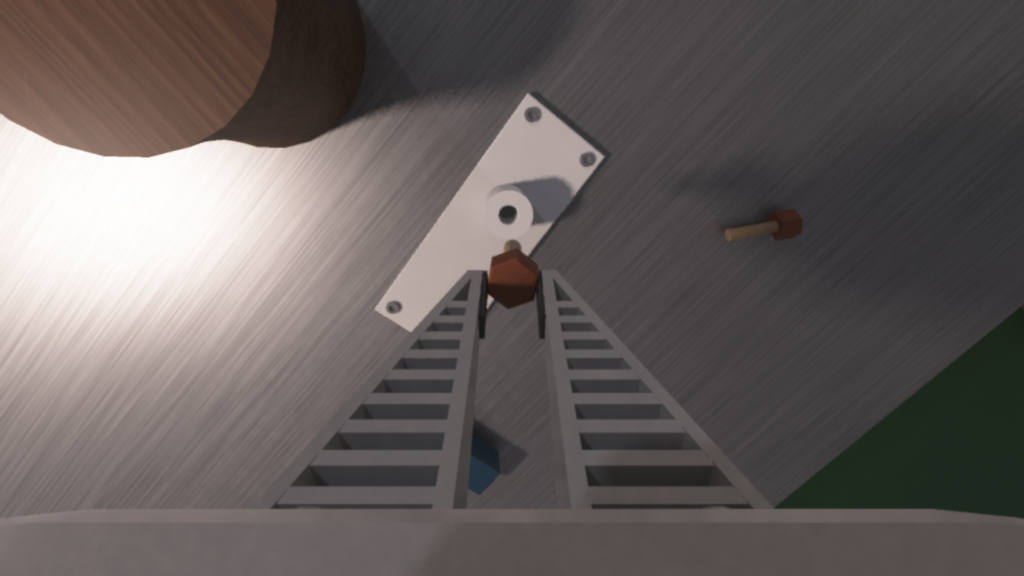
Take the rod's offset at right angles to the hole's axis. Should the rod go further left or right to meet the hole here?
right
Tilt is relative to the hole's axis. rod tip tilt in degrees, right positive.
4.2
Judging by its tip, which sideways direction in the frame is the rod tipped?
Right
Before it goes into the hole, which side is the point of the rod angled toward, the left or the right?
It's angled toward the right.
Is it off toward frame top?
No
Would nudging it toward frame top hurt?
No
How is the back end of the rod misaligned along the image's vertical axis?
Tilted down
